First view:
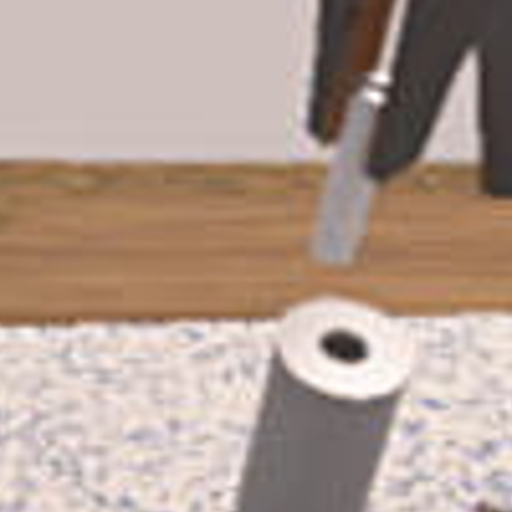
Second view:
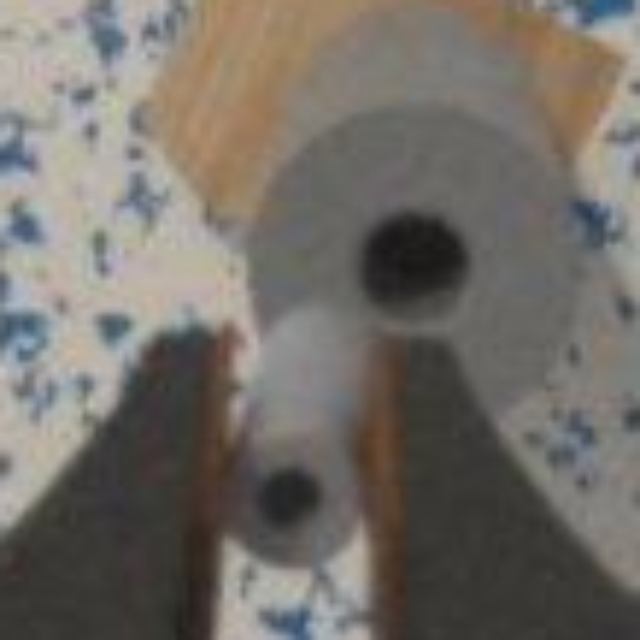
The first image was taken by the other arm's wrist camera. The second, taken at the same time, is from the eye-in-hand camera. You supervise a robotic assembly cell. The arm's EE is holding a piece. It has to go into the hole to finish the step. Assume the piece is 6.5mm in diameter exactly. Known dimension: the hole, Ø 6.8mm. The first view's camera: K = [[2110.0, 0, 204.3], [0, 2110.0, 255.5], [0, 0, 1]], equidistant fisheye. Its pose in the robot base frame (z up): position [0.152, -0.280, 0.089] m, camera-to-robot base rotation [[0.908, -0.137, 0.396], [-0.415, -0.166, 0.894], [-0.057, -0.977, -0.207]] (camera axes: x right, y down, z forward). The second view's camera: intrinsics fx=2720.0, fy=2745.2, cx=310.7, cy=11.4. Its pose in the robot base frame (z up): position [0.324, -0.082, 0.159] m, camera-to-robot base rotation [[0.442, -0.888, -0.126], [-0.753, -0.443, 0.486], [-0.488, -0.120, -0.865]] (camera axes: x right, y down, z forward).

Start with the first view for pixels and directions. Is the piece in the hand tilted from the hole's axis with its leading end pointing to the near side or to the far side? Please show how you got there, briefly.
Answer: Leading end at (331, 250)
20 mm back along its center line: (363, 137)
If it were straight, that would be at (360, 139)
The difference has a component of 3.2 px to the far side
At about 4.2 px/mm, that's 3.2 / 4.2 = 0.8 mm
Its tail end leans asin(0.8 / 20) = 2° that way, so its leading end points to the near side
So: Near side
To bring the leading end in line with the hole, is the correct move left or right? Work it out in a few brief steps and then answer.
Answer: Leading end at (331, 250), hole at (344, 346)
Gap along the axis ≈ 16.0 mm
Pushed straight in, it lands at (309, 332)
Its miss has a component of 37.6 px left
Scale that way ≈ 6.77 px/mm
Offset = 37.6 / 6.77 = 5.6 mm
So: Right
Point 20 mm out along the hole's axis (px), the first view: (373, 243)
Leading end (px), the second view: (317, 365)
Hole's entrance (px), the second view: (414, 271)
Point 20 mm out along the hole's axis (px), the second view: (415, 353)
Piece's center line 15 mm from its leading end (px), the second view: (305, 429)
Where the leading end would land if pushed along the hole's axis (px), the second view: (326, 299)
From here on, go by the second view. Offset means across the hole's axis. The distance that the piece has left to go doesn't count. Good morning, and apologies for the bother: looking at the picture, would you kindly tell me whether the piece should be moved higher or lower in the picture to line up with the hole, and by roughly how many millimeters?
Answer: Higher, by 1.7 mm
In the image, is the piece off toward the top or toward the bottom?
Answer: Bottom
